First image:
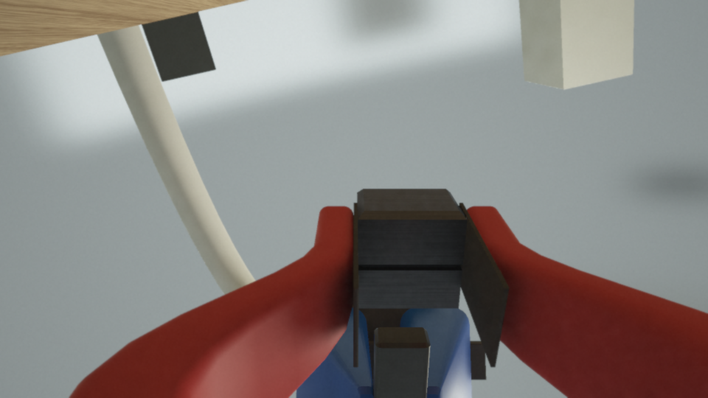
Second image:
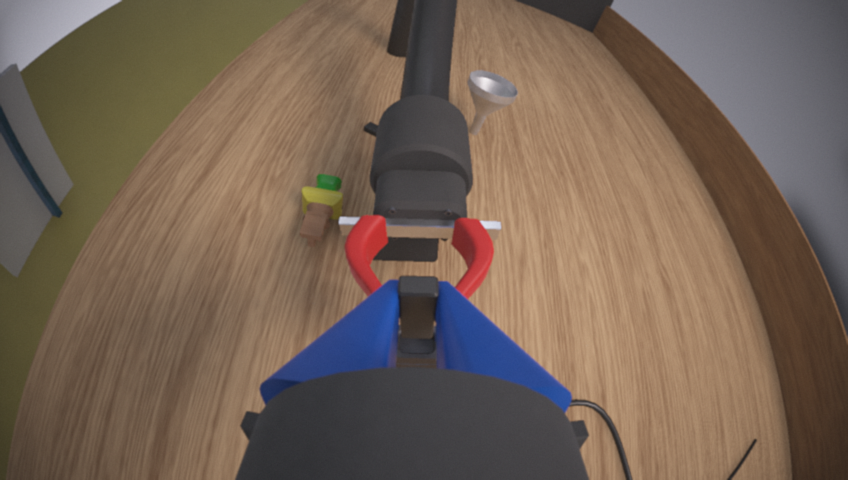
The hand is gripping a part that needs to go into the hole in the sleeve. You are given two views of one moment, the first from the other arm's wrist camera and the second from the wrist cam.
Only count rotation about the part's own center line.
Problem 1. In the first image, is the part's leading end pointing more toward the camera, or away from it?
Toward
